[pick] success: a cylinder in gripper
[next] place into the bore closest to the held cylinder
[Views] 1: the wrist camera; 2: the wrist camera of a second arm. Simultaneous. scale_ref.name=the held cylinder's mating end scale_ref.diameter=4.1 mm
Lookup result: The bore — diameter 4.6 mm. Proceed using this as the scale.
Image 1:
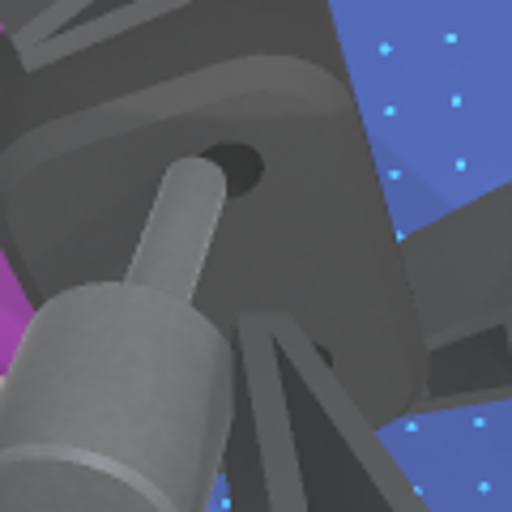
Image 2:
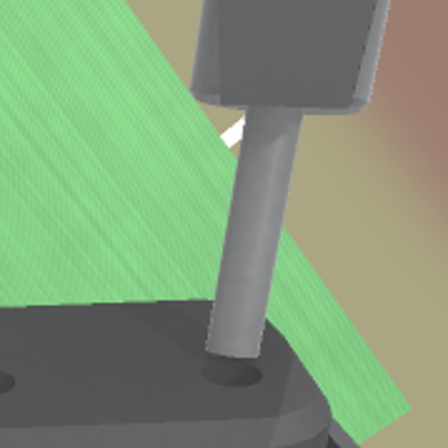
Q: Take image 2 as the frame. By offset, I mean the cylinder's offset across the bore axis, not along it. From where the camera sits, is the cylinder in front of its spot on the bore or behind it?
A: behind
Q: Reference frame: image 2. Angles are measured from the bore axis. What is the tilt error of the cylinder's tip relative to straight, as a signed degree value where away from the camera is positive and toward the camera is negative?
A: -16°
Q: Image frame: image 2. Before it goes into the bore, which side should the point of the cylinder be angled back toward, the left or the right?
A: It should be angled back toward the right.
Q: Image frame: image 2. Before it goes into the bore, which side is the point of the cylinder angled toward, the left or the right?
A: It's angled toward the left.
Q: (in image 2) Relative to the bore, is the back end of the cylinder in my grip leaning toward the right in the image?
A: Yes
